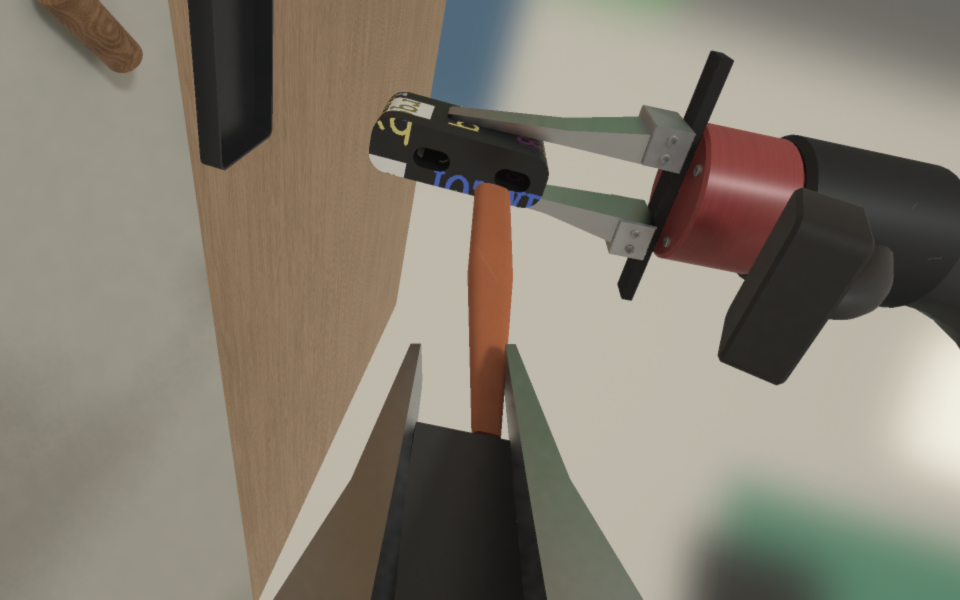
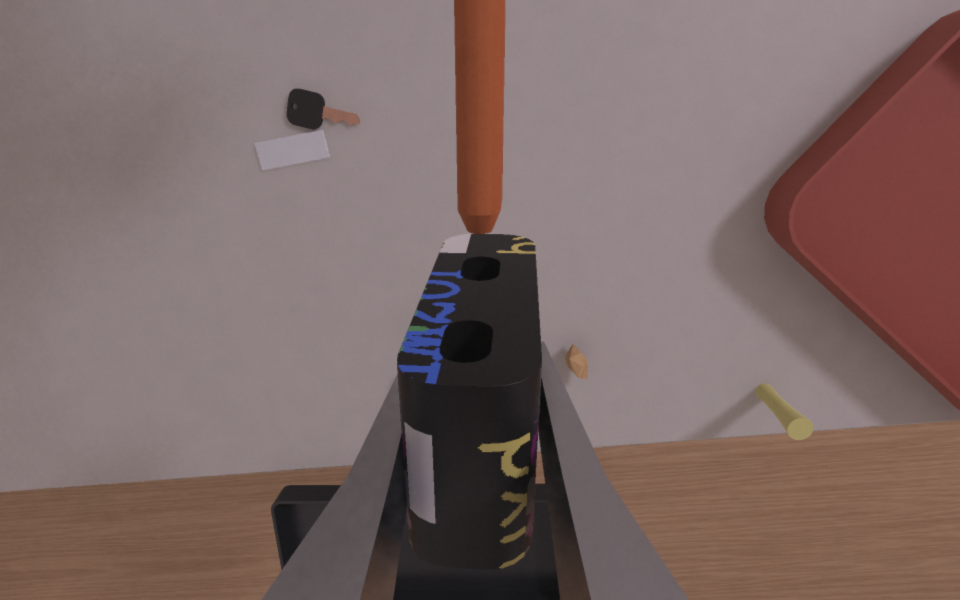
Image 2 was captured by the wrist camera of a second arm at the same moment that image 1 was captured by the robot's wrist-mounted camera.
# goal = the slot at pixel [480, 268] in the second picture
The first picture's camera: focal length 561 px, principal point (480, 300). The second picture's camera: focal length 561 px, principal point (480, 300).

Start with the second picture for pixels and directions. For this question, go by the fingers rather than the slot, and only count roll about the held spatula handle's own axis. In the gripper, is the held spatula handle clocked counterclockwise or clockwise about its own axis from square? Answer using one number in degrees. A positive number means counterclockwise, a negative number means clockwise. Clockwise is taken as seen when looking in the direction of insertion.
-14
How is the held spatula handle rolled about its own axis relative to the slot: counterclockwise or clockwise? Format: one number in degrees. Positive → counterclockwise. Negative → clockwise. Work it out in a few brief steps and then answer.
Across its leading end, its midline runs from (468, 226) to (492, 227)
Matched to the slot, that would run from (468, 226) to (492, 227)
So it's rolled about 0°
Answer: 0
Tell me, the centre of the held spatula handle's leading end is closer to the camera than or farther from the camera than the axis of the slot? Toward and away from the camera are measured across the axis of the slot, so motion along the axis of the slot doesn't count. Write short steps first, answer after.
The second picture: leading end at (480, 226), slot at (480, 268)
The first picture: leading end at (492, 189), slot at (431, 159)
Let g be the gap along the axis, d the offset away from the second picture's camera, and s the offset to the right in the second picture
s ≈ -0.1 mm
In the second picture it looks 7.2 mm out along the axis: 0.93 g + 0.36 d = 7.2
In the first picture it looks 25.6 mm across the axis (right is positive): -0.99 d - 0.12 s = 25.6
Solving: g = 17.7 mm, d = -25.8 mm
Answer: closer
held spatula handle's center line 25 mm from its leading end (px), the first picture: (491, 218)
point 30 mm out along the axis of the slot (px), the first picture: (423, 189)
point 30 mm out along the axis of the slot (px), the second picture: (481, 132)
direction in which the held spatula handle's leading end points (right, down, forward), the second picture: [0.00, 0.91, 0.42]
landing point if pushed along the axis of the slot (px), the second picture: (480, 317)
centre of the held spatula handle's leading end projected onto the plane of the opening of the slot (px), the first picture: (493, 171)
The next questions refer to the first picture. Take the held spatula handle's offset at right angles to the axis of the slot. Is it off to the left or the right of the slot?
right
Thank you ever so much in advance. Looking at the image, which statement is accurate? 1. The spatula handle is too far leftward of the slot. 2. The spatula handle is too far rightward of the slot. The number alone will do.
2
